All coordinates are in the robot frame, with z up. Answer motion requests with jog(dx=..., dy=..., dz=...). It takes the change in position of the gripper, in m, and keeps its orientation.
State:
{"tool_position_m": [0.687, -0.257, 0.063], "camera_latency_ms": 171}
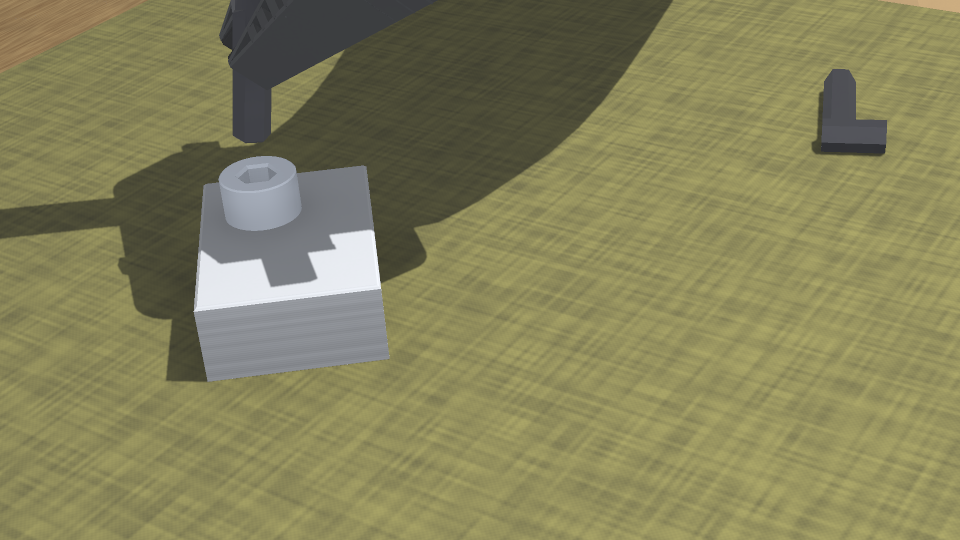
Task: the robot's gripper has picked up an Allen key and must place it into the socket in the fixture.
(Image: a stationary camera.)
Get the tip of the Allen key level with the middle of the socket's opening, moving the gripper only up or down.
jog(dx=0.000, dy=0.000, dz=-0.010)
